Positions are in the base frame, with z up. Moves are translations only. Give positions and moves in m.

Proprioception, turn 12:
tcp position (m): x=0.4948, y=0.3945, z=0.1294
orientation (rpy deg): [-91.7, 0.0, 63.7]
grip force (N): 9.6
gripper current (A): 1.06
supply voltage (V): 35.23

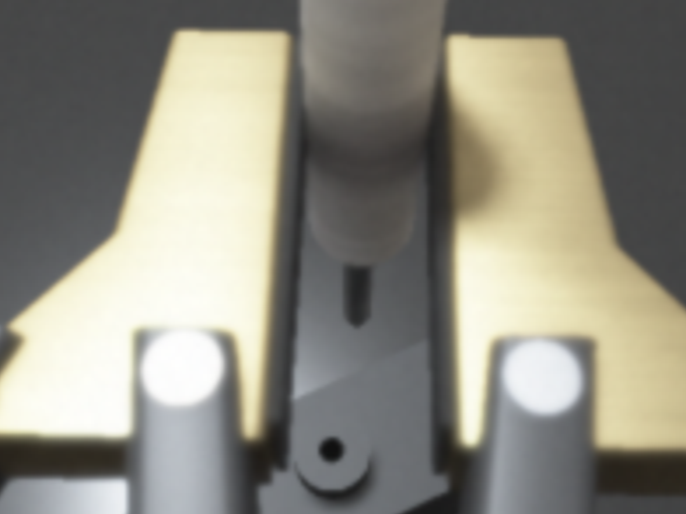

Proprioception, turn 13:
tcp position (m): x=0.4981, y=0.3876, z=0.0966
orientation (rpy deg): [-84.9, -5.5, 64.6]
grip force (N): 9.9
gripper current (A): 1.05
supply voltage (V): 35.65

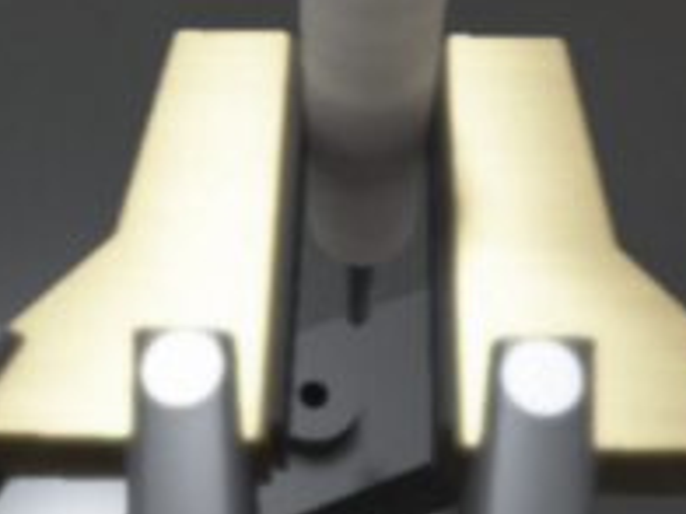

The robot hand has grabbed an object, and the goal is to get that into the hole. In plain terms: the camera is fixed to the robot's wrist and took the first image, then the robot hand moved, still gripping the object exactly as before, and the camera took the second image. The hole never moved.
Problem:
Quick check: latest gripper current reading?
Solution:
1.05 A
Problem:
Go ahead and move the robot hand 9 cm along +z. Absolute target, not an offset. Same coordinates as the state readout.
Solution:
x=0.4981, y=0.3876, z=0.1866
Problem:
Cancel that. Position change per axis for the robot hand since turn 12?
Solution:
x=0.0033, y=-0.0069, z=-0.0328
